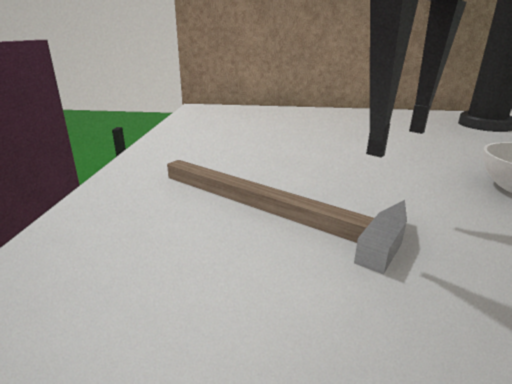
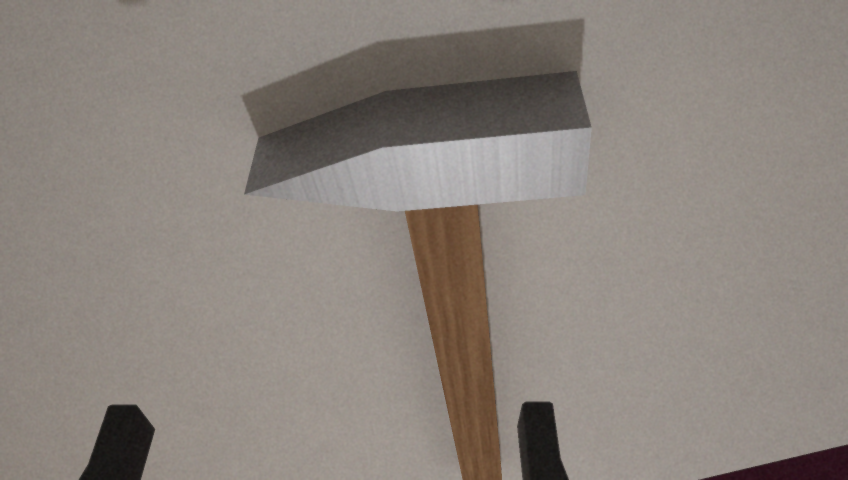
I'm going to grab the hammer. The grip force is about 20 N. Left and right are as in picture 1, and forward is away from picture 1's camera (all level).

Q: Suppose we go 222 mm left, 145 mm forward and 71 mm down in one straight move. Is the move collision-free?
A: Yes.
